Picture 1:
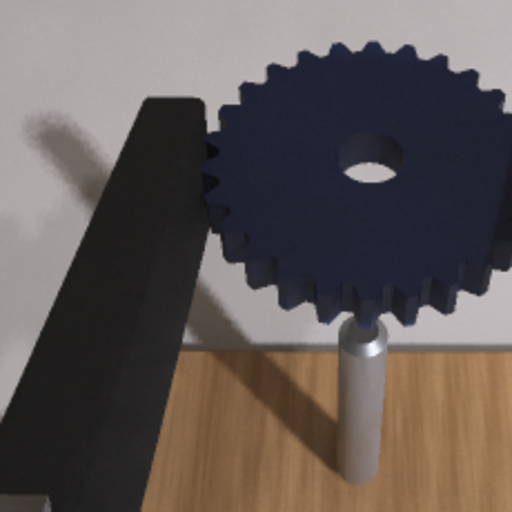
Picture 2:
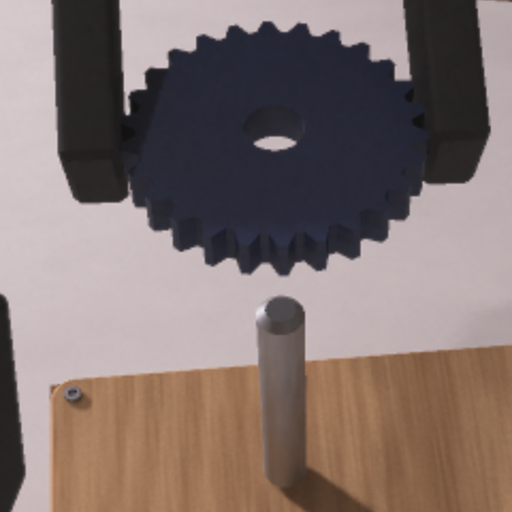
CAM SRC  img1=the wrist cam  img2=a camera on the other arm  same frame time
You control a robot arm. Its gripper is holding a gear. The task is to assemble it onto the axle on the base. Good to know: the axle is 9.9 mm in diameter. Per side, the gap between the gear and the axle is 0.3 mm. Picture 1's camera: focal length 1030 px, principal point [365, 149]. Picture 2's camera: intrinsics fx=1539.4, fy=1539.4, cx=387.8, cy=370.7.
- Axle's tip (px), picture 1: [363, 330]
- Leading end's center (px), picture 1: [369, 187]
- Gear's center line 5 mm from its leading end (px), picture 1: [370, 168]
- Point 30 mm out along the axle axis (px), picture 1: [367, 239]
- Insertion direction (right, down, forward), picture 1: [-0.02, 0.66, 0.75]
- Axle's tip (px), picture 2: [280, 309]
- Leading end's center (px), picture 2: [275, 158]
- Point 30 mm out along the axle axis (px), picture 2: [277, 211]
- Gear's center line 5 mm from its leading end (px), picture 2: [275, 138]
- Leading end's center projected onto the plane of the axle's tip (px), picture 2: [280, 309]
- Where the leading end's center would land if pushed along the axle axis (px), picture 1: [363, 330]
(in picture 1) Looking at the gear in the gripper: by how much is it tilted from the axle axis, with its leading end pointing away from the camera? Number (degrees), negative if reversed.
0.2
